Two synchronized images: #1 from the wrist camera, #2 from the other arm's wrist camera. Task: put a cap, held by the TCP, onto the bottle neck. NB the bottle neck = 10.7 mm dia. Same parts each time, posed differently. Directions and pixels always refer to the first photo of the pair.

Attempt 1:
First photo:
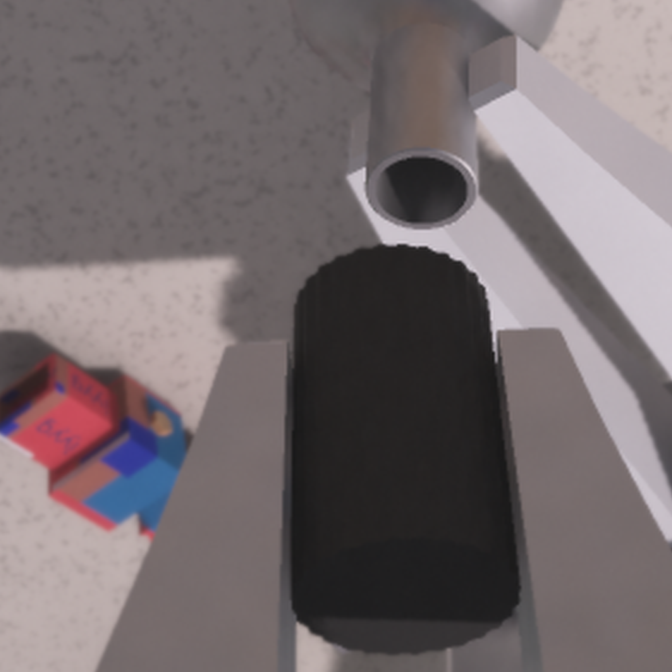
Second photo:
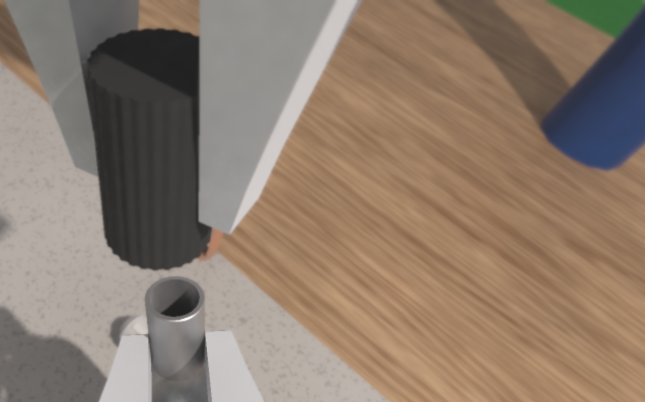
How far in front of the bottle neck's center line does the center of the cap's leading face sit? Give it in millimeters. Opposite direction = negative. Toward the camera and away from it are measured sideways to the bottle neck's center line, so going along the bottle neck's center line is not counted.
-0.3
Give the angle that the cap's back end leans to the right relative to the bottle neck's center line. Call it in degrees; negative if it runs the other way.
4
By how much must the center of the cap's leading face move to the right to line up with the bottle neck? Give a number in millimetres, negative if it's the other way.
2.4
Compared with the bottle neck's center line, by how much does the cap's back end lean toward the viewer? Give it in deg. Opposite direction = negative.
0
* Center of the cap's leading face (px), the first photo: [391, 311]
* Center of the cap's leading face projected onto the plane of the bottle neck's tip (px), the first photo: [395, 192]

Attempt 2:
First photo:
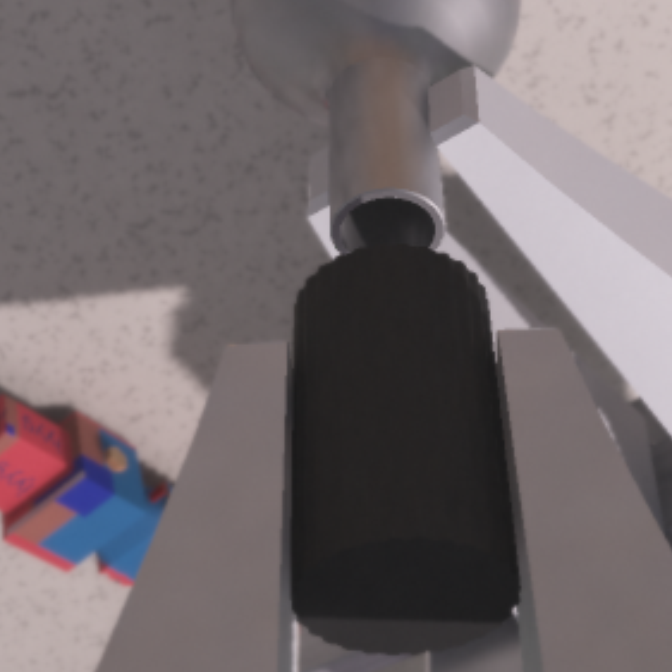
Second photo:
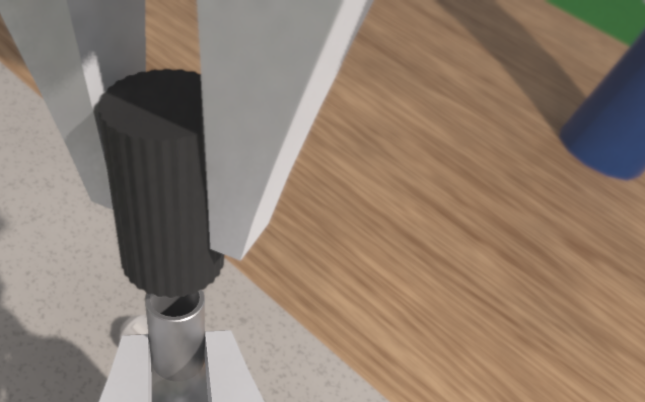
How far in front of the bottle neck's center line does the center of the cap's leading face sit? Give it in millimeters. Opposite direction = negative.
0.0
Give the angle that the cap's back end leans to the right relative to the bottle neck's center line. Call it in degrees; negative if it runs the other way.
0
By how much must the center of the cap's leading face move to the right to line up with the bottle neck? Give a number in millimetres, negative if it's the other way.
0.0
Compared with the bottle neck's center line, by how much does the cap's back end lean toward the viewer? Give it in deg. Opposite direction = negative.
0
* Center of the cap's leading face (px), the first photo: [391, 311]
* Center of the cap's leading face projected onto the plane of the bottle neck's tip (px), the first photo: [387, 232]

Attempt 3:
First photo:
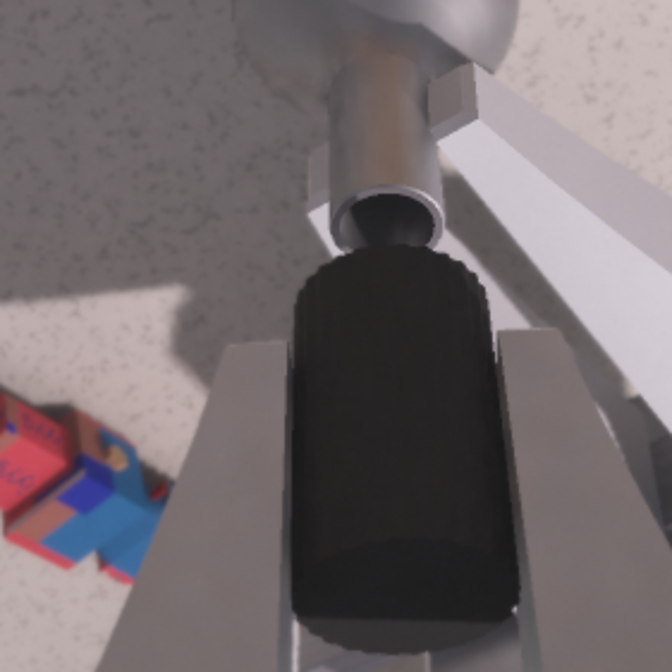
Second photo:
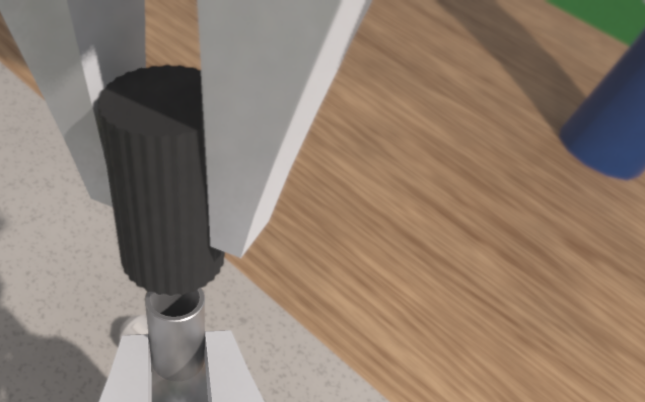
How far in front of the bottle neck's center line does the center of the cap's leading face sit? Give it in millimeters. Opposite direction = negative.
0.0
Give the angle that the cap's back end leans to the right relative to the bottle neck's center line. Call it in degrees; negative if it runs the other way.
0
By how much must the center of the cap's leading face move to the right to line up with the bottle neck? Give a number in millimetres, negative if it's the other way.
0.0
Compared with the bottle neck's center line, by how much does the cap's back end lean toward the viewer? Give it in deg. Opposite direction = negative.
0
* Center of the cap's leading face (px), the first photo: [391, 311]
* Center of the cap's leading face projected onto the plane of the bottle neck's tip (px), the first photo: [387, 227]

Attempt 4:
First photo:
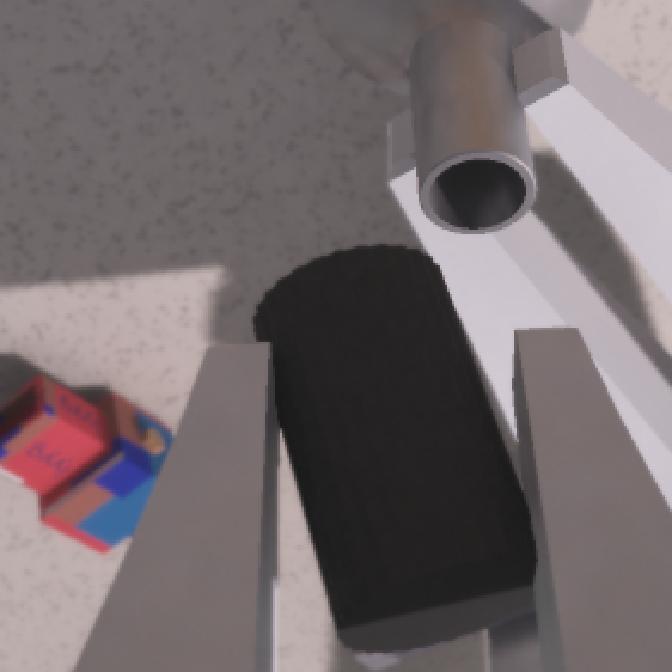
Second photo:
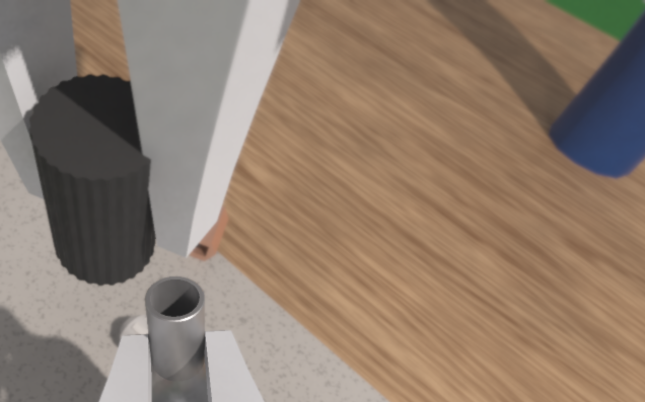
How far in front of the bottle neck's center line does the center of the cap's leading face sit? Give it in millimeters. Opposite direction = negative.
-2.1
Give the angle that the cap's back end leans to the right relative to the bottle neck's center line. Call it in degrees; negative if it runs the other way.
13
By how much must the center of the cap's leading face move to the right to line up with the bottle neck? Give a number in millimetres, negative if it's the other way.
12.0
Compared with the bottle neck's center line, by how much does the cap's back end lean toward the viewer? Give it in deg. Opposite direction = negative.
-10
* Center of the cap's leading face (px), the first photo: [348, 303]
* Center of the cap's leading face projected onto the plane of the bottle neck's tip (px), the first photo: [346, 220]

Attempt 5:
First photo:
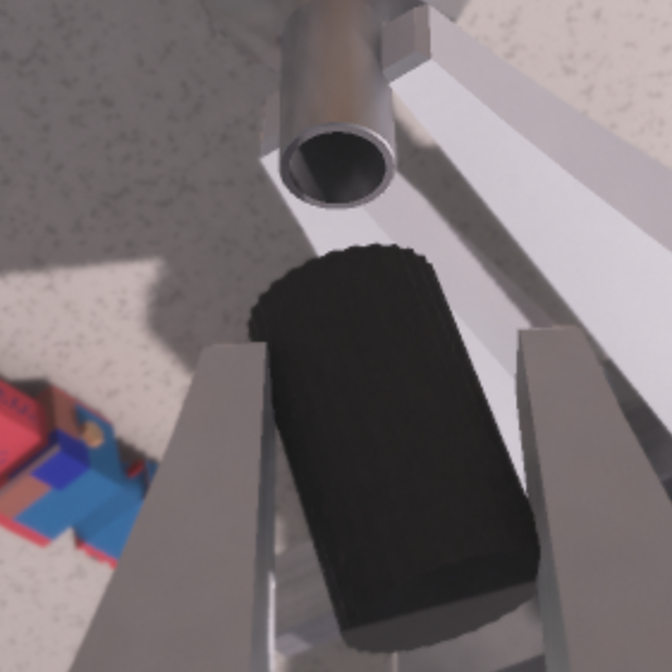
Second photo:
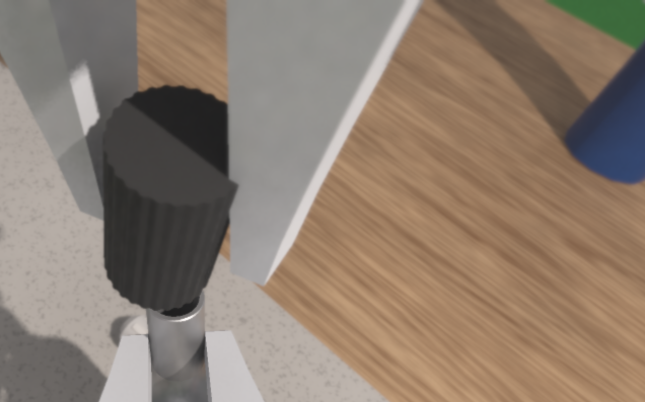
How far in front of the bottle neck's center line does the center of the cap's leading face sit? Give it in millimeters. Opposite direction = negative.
-4.1
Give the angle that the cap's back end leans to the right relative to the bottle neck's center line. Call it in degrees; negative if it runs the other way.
16
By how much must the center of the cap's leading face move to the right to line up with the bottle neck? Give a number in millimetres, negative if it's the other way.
-0.2
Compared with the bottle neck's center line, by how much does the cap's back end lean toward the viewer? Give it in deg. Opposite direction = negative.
-9
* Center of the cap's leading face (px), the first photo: [342, 304]
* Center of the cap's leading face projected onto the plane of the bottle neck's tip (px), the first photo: [340, 201]

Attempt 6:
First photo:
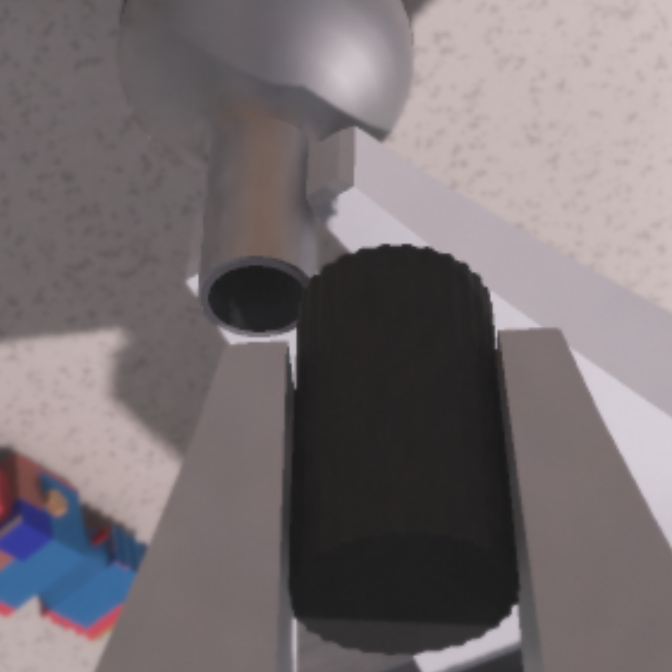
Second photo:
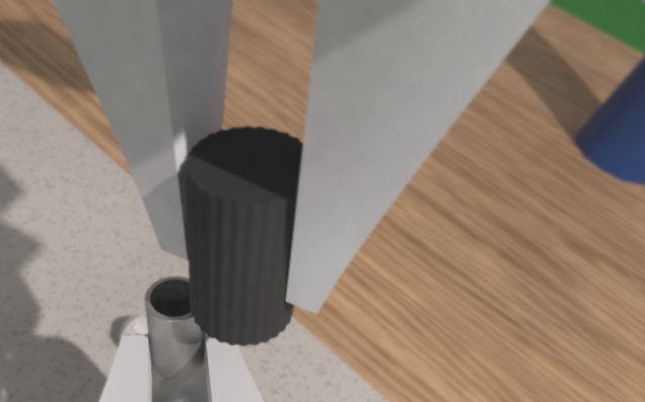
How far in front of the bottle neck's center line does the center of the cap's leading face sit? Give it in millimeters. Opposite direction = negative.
2.2
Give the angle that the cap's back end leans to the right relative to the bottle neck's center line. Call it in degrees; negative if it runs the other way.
-1
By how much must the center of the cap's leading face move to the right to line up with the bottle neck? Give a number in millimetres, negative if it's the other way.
-12.1
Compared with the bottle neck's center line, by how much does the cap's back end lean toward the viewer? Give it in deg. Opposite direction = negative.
0
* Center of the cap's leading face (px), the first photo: [395, 313]
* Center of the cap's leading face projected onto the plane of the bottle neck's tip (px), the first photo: [393, 282]
